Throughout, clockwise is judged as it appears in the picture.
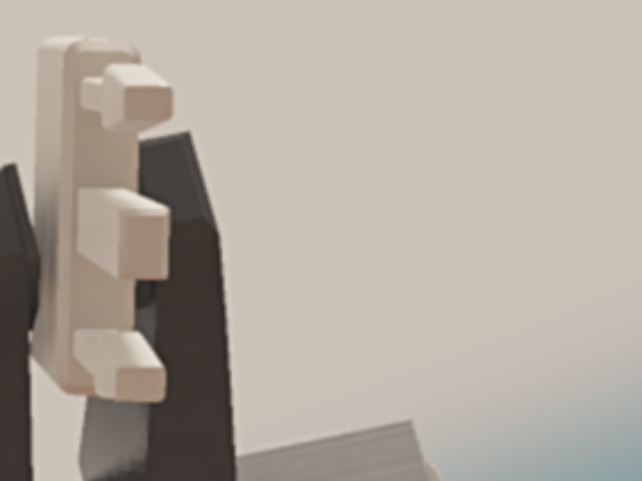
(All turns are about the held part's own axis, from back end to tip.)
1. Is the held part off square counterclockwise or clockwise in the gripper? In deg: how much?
12° clockwise
